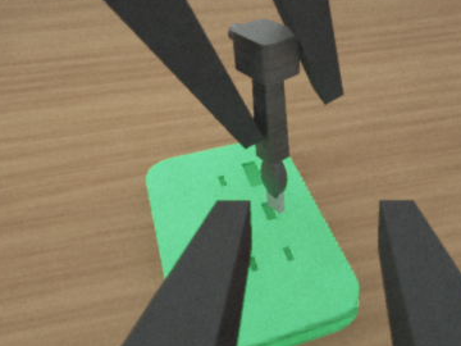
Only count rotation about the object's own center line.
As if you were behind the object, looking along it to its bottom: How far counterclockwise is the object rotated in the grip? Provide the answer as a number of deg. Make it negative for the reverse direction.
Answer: 22
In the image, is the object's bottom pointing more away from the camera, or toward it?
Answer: Away
